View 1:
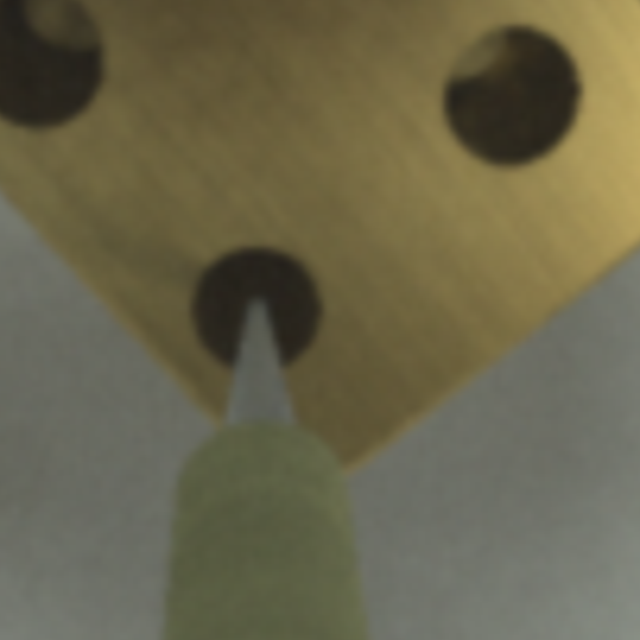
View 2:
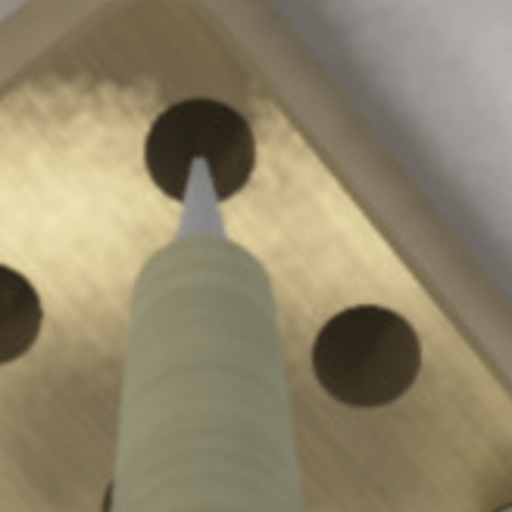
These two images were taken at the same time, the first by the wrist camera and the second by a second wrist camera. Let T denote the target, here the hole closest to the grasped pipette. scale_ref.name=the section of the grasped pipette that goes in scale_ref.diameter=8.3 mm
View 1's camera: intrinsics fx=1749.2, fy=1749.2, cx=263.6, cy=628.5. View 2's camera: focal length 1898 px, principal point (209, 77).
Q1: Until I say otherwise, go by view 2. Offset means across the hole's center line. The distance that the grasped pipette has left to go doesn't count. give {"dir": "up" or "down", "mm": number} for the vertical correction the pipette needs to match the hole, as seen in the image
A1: {"dir": "up", "mm": 0.9}
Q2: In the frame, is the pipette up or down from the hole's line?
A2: It's down from the line in the frame.
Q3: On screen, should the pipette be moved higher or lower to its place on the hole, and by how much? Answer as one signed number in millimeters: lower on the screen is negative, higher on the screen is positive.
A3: +0.9 mm
